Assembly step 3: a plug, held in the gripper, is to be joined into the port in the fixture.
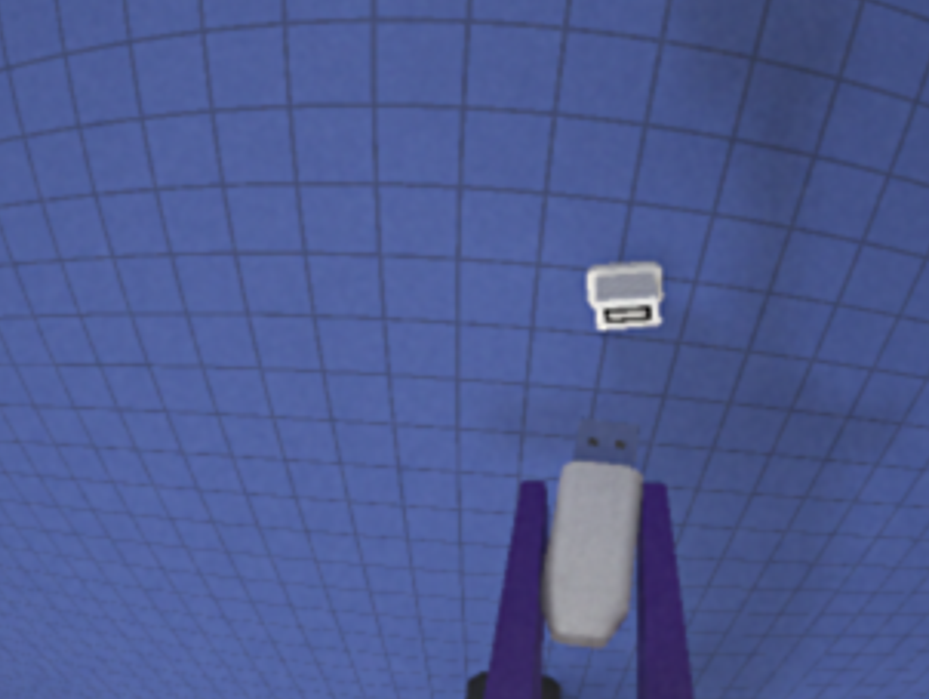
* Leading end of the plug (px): (609,426)
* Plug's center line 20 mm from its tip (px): (597,513)
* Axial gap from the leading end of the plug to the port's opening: 51.3 mm
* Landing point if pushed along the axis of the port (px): (602,286)
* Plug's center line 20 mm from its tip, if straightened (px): (613,504)

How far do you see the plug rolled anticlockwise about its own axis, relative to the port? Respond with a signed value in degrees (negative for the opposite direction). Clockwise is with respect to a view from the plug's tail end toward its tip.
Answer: -6.1

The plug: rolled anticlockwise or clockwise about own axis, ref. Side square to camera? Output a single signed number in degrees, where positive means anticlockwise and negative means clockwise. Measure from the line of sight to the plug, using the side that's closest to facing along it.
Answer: 3.2

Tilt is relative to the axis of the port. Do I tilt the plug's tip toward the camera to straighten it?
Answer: No.

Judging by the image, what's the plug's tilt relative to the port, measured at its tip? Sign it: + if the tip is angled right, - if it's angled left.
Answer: 9.1°

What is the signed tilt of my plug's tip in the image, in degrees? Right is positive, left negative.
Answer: 9.1°

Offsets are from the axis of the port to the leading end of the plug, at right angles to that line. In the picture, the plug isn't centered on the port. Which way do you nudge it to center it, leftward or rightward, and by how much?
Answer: Rightward, 6.0 mm

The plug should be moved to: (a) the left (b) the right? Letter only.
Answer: b

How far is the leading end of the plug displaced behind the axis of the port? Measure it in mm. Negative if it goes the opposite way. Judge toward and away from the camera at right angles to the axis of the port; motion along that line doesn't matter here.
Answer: -9.4

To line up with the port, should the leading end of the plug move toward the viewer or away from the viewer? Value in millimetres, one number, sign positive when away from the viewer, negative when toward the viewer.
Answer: 9.4
